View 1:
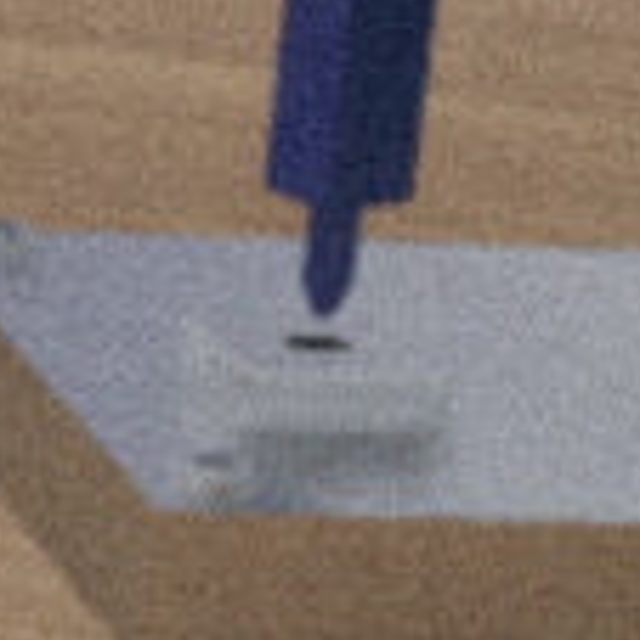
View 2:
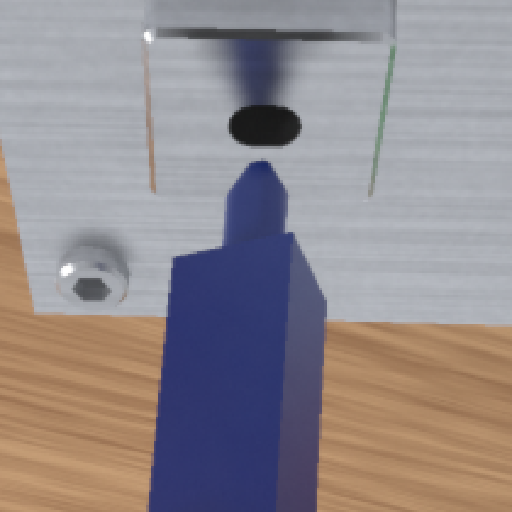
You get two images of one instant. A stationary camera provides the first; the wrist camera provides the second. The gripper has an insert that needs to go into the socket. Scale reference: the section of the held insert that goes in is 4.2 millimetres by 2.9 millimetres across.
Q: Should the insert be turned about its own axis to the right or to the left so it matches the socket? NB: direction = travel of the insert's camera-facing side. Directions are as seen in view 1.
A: Left
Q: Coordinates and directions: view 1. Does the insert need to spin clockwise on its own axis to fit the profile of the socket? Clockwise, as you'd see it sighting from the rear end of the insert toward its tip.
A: Yes
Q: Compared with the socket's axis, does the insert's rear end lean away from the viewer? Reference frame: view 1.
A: No
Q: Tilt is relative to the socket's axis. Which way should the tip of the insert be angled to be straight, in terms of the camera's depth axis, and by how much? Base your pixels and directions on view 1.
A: Toward the camera, 2°
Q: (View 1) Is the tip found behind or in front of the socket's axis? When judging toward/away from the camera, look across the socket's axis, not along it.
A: In front
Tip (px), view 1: (323, 315)
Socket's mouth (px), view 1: (318, 343)
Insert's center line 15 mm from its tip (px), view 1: (347, 113)
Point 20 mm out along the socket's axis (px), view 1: (357, 72)
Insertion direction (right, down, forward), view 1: [-0.10, 0.92, 0.37]
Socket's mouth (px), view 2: (264, 126)
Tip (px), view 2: (259, 167)
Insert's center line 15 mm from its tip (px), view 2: (245, 358)
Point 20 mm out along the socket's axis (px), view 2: (258, 380)
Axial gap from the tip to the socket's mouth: 2.4 mm
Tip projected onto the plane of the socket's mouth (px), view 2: (260, 139)
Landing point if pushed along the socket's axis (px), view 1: (318, 347)
